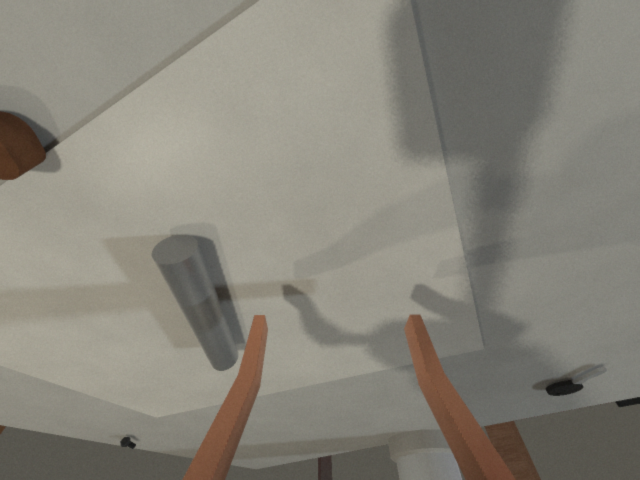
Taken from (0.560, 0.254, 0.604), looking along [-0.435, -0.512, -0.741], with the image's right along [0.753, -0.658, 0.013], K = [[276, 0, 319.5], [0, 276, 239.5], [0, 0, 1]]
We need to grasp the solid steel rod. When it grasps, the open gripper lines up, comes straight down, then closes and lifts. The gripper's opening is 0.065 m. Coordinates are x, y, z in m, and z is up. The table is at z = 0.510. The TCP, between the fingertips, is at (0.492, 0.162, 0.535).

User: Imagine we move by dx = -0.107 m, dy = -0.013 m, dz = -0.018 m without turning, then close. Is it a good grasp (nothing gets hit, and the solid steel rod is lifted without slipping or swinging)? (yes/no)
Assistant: no

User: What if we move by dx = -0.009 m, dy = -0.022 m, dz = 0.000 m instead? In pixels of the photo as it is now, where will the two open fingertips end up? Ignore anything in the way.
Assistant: (287, 346) and (412, 345)

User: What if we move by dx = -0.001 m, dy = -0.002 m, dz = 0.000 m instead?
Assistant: (267, 325) and (406, 324)

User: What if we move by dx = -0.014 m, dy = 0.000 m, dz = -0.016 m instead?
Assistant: (252, 304) and (375, 304)

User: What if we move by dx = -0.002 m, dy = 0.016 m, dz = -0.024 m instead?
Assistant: (245, 267) and (375, 267)

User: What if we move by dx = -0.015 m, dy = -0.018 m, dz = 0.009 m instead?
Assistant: (270, 365) and (401, 364)

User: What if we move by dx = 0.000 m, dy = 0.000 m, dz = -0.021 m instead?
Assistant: (271, 286) and (396, 286)
